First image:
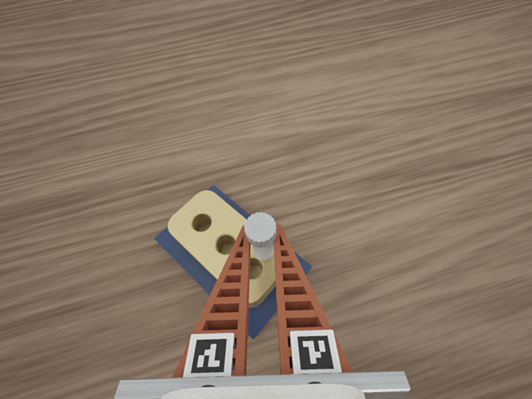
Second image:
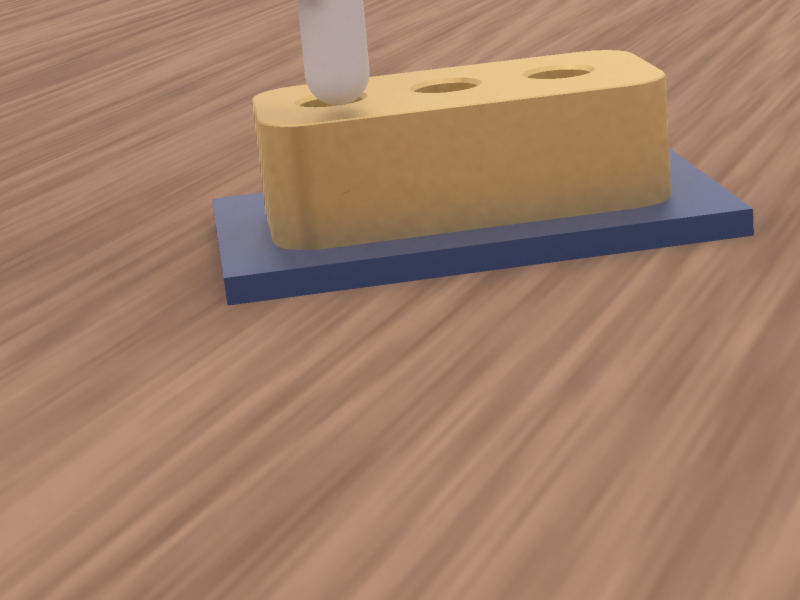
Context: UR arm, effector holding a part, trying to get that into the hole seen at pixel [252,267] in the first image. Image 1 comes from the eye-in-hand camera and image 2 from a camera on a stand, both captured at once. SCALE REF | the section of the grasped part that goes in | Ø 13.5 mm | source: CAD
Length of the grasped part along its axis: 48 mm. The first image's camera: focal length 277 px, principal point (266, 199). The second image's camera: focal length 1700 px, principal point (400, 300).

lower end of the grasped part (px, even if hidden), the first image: (264, 252)
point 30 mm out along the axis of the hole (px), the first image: (248, 255)
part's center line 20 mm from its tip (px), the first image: (262, 243)
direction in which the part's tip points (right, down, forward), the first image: [0.04, 0.45, 0.89]
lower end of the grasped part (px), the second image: (340, 104)
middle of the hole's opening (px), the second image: (331, 99)
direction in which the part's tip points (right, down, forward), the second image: [0.09, 0.95, 0.30]
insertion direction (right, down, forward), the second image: [0.09, 0.95, 0.31]
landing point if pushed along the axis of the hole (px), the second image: (340, 110)
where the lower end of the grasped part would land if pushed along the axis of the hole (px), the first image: (264, 252)

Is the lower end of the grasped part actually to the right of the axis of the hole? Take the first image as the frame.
yes

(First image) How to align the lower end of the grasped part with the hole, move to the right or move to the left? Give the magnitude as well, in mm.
left, 8.1 mm

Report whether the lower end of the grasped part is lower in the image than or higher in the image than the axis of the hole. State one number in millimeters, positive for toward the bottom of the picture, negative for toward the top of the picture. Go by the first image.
-10.2

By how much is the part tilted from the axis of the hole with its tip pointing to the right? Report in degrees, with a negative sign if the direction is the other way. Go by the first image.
1

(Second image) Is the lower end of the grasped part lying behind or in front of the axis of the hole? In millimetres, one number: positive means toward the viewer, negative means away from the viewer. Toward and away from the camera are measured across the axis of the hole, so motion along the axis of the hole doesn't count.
12.9

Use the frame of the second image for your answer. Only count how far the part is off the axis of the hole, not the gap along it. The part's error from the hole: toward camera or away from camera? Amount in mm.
Toward camera, 12.9 mm.
